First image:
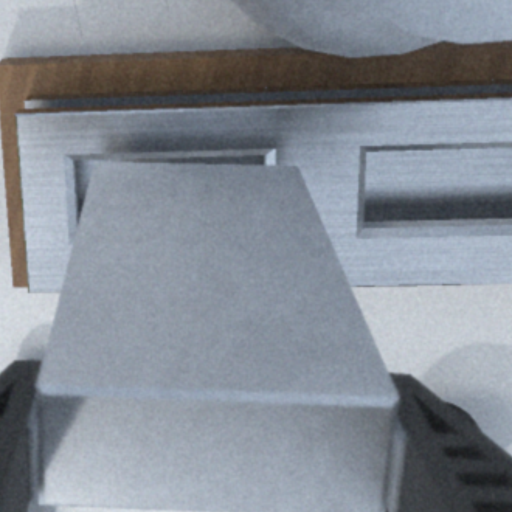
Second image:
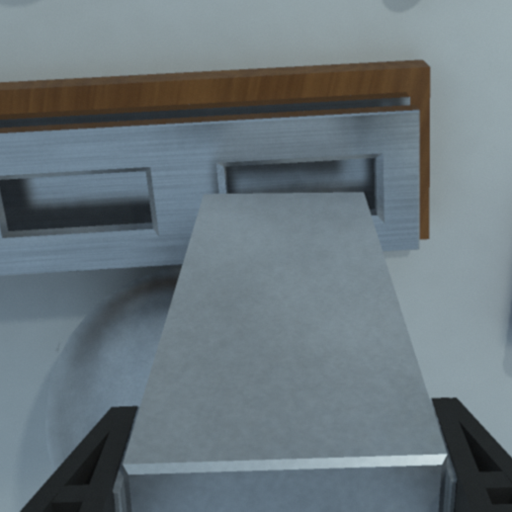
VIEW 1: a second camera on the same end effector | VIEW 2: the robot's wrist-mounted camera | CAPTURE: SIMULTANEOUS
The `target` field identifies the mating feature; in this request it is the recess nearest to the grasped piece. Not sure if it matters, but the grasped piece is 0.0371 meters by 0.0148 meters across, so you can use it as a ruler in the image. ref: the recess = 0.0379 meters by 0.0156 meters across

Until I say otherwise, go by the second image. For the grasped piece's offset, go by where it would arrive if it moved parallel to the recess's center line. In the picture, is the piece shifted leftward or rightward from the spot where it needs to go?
It's shifted leftward.

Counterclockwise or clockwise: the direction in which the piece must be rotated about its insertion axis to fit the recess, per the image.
counterclockwise

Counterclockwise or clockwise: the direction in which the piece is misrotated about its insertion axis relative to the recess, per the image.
clockwise

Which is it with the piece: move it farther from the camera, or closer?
Move it closer to the camera, 2.6 mm.

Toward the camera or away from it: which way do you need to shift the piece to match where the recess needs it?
Toward

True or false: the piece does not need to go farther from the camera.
True
